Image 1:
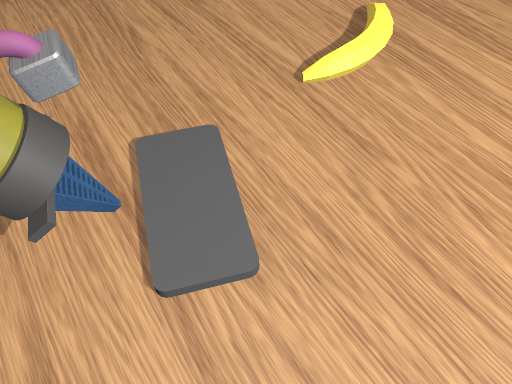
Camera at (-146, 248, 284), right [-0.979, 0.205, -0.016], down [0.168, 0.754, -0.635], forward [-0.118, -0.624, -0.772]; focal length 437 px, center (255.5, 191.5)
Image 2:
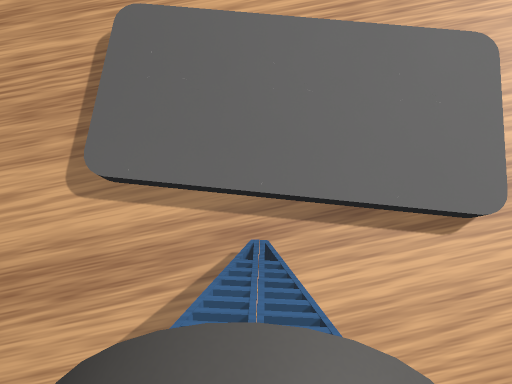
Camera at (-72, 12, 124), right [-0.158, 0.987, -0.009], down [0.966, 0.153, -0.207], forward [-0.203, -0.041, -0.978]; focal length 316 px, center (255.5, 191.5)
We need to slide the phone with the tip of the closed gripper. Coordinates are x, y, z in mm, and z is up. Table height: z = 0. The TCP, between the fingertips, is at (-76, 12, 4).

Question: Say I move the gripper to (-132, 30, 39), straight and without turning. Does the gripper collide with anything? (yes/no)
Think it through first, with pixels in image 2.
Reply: Path of the gripper's tip: (259, 249) to (346, 67)
Height above the table: 4 mm to 39 mm
Nothing is in the way.
Answer: no
